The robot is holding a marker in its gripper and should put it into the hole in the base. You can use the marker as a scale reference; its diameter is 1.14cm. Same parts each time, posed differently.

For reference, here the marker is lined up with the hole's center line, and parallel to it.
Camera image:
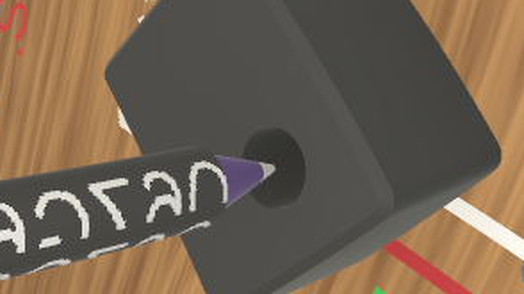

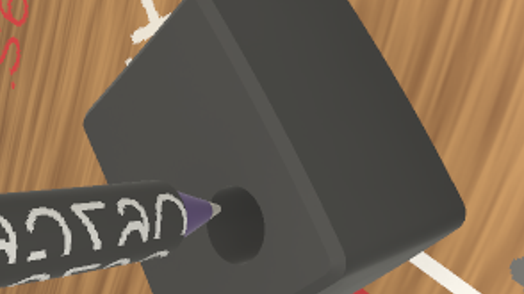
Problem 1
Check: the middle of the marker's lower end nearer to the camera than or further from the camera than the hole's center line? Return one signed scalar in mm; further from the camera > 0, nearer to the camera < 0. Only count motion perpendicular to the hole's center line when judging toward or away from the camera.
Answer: 3

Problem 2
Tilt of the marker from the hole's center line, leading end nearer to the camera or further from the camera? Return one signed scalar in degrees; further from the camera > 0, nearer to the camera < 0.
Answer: 11
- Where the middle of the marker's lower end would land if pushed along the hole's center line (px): (219, 208)

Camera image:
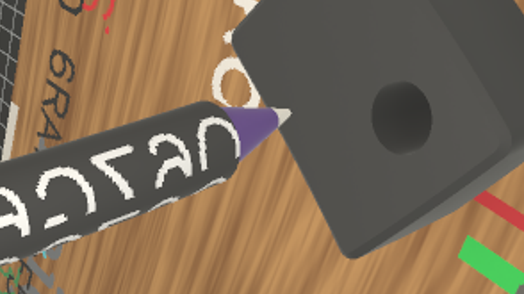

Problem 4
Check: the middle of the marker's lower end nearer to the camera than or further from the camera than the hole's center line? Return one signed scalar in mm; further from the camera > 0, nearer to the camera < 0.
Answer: 2

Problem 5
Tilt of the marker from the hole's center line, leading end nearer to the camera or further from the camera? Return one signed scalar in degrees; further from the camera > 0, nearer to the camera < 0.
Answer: -4
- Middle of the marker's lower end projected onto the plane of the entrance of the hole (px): (386, 92)

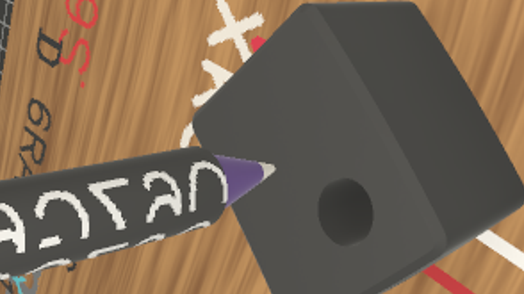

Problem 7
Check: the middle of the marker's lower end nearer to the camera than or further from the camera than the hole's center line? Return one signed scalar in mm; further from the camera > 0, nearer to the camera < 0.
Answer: -8

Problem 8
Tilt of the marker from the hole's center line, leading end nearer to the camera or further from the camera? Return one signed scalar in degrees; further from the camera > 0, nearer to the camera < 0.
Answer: 0
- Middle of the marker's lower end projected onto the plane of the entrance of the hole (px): (365, 143)

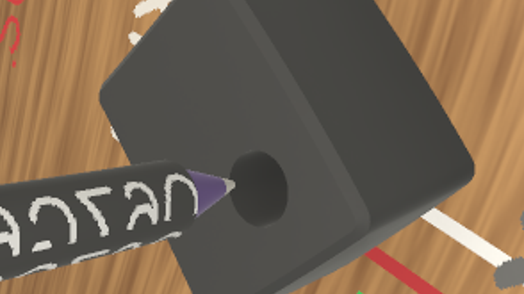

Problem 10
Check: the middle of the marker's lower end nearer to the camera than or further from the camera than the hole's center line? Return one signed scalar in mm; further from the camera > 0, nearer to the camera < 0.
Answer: 0

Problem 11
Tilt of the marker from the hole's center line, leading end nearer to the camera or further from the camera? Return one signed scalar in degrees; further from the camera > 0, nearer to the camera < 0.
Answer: 7
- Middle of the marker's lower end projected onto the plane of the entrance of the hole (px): (253, 178)

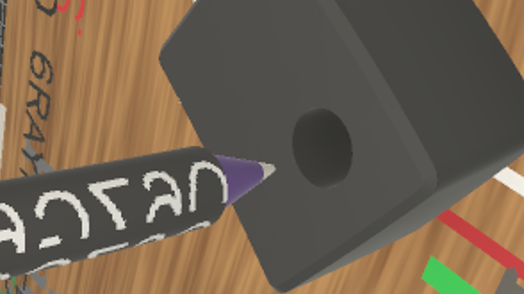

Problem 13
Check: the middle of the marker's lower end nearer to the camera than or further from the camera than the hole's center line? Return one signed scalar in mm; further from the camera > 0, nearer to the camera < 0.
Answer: 3

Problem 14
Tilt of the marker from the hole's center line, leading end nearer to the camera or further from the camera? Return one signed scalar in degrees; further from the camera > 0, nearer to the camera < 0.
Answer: 6
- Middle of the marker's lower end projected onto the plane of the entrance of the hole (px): (310, 156)

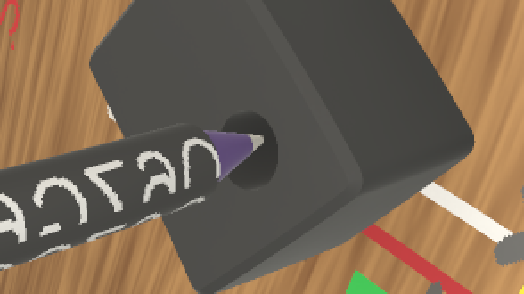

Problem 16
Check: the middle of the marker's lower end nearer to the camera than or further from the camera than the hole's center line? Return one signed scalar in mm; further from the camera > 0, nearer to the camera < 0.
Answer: -5

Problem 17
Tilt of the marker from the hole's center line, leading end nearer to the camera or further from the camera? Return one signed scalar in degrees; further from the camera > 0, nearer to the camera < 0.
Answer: 1
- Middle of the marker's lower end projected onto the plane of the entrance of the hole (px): (267, 138)

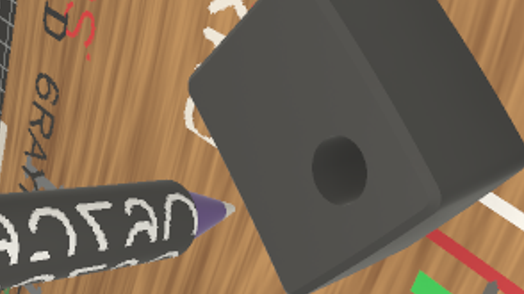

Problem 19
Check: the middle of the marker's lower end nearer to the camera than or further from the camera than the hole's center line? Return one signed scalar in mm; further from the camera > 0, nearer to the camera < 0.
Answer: 2

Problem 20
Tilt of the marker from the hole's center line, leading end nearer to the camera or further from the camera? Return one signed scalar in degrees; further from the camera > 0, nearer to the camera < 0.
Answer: 10
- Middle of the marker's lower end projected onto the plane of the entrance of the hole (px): (331, 178)
